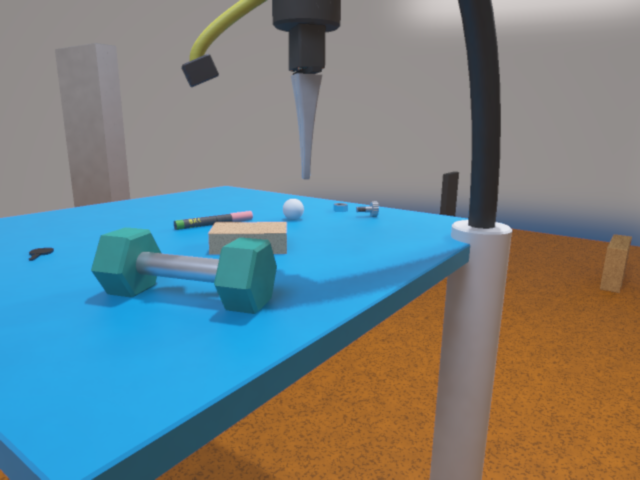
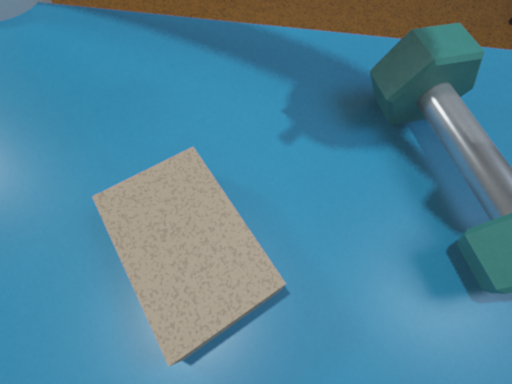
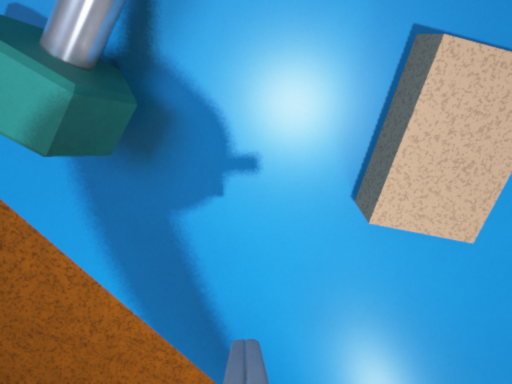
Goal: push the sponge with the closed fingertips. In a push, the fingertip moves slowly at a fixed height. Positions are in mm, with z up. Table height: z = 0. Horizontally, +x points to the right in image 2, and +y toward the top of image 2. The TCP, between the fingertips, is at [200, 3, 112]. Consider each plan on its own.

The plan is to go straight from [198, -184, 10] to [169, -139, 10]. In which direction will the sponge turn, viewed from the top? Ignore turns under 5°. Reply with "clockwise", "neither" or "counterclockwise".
neither

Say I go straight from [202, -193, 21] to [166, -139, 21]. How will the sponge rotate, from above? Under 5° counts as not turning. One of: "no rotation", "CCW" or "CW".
no rotation

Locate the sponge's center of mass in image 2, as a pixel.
[187, 244]

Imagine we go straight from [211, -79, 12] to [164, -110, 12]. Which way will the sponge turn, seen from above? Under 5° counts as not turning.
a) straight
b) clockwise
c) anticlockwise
a

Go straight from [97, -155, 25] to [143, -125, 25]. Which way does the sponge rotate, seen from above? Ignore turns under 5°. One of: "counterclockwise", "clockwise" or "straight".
straight

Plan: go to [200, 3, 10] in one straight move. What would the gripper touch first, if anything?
Nothing

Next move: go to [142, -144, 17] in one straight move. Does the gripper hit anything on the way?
Yes.

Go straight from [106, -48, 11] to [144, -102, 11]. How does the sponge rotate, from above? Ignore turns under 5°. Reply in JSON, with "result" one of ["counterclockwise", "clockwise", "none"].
{"result": "none"}

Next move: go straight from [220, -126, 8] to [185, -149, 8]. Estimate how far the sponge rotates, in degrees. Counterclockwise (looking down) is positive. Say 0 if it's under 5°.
-23

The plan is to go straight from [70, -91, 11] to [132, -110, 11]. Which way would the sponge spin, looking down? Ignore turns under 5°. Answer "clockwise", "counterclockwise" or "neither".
clockwise

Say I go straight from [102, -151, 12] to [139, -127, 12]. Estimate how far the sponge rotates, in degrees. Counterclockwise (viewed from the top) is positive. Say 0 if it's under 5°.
0

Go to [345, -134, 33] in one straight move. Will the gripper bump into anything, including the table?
Yes

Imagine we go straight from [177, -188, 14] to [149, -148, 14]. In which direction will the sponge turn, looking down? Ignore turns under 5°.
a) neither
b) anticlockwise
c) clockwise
c

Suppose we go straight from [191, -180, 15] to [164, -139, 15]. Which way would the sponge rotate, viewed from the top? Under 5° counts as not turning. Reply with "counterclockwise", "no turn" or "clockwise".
no turn
